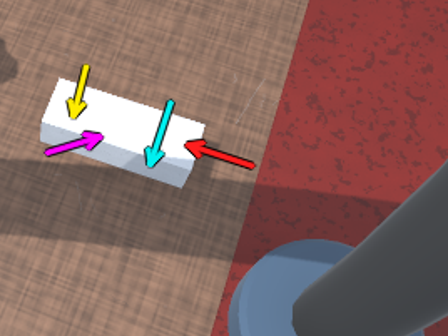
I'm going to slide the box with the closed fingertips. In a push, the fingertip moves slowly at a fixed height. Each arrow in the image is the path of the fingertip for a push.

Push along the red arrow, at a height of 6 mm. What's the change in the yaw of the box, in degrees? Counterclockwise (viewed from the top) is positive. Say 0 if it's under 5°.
0
